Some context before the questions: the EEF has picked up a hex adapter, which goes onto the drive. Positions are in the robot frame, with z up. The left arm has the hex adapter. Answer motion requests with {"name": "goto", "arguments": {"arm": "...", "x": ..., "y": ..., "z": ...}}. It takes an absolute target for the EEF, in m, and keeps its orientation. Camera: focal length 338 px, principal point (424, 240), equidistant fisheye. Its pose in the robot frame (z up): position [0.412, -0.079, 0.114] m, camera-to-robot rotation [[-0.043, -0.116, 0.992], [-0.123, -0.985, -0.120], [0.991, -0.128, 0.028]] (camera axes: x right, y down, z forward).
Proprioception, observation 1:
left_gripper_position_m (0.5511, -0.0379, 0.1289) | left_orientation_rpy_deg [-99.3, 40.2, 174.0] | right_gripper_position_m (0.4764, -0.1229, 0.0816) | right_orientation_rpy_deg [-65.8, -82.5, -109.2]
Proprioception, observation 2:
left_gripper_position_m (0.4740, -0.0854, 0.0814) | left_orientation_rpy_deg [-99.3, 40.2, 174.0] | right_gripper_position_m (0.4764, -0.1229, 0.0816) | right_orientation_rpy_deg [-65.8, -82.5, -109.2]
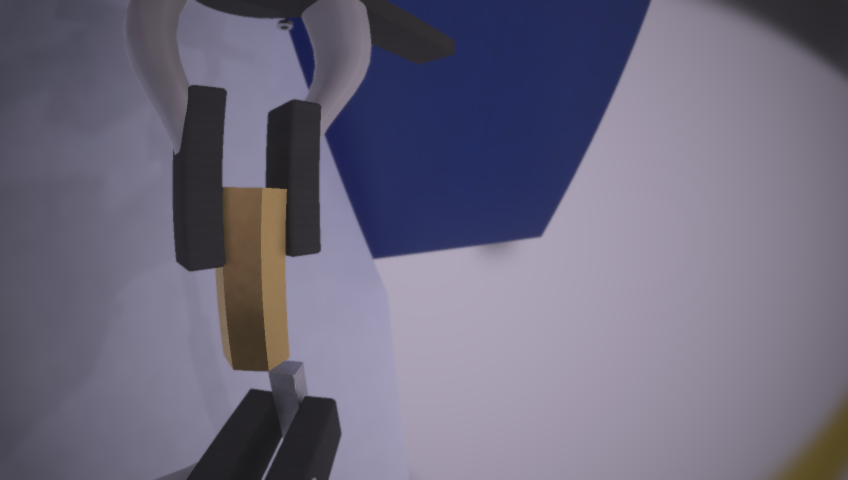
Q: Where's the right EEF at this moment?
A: (0.4764, -0.1229, 0.0816)

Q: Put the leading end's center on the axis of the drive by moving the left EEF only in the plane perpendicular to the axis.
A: {"name": "goto", "arguments": {"arm": "left", "x": 0.4766, "y": -0.0861, "z": 0.0870}}

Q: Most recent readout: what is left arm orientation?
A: [-99.3, 40.2, 174.0]

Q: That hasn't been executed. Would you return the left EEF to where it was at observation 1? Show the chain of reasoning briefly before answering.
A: Now at (0.4740, -0.0854, 0.0814)
Move by (0.0771, 0.0475, 0.0475)
x: 0.4740 + 0.0771 = 0.5511
y: -0.0854 + 0.0475 = -0.0379
z: 0.0814 + 0.0475 = 0.1289
Answer: {"name": "goto", "arguments": {"arm": "left", "x": 0.5511, "y": -0.0379, "z": 0.1289}}
